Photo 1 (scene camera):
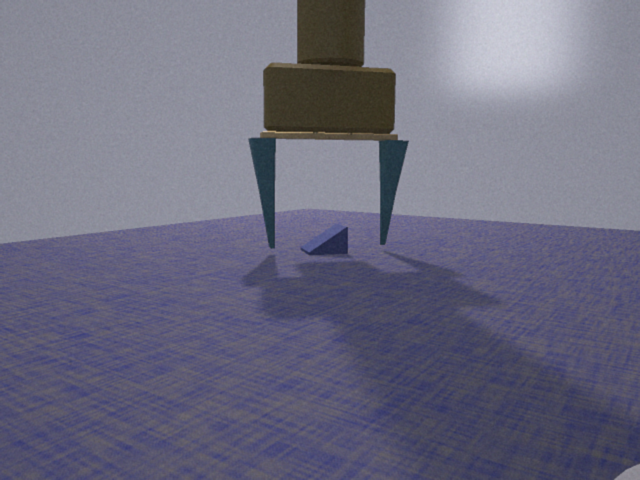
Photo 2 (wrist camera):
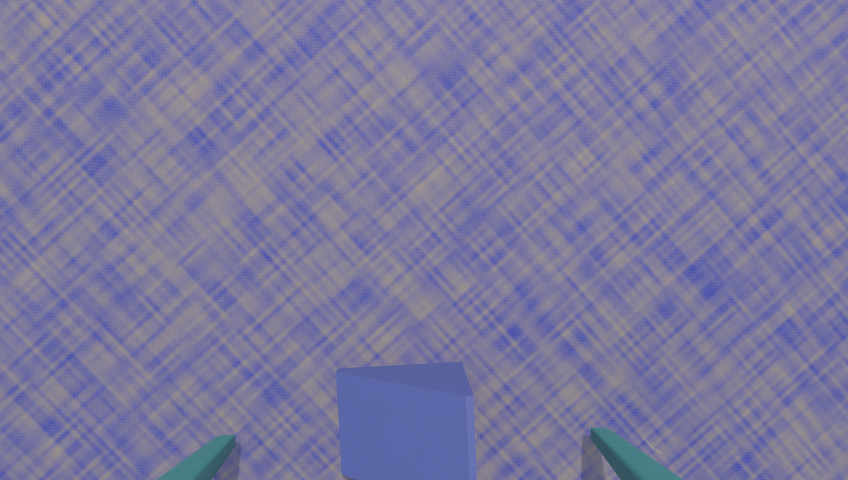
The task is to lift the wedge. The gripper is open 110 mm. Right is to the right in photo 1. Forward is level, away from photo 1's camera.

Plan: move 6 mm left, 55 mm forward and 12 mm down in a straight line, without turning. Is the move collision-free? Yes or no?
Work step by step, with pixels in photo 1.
Path of the gripper's tip: (328, 246) to (322, 249)
Height above the table: 6 mm to -7 mm
After 28 mm, a finger hits the table at (378, 246).
Answer: No
